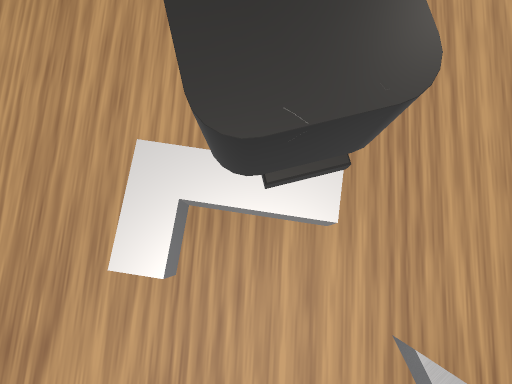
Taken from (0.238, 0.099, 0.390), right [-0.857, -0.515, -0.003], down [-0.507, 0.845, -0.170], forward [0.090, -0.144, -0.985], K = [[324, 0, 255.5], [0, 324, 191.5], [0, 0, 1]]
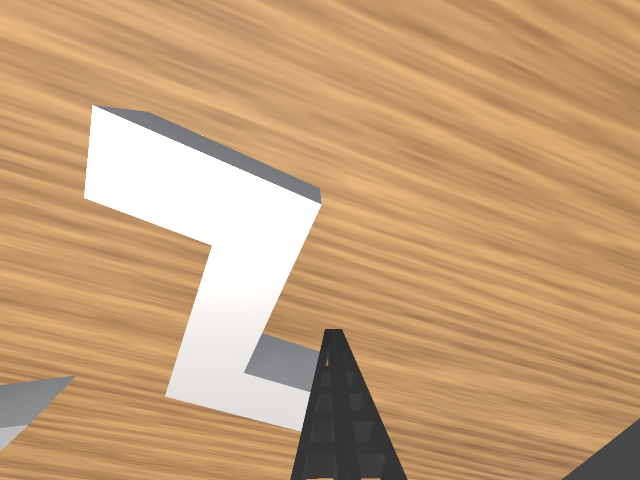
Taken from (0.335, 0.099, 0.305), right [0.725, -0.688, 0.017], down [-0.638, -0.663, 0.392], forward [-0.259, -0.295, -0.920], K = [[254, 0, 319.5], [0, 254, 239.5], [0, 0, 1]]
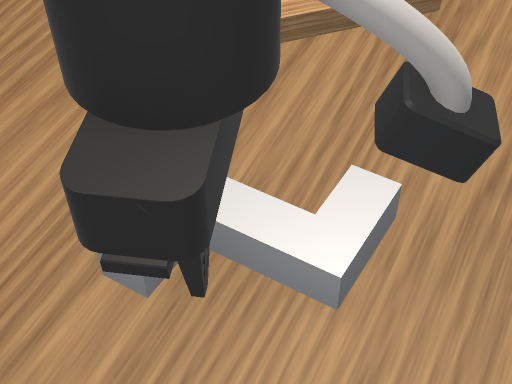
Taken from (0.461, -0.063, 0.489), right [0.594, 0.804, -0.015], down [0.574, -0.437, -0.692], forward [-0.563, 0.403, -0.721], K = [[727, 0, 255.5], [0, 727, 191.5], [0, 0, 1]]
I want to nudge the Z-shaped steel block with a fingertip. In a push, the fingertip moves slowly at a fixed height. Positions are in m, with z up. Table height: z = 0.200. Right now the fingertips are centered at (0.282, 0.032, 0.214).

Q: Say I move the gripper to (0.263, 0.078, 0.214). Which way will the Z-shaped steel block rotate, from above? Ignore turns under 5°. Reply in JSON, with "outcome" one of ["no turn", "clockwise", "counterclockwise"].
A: {"outcome": "no turn"}

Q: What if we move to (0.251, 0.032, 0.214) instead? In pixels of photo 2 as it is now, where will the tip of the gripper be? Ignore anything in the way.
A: (287, 368)
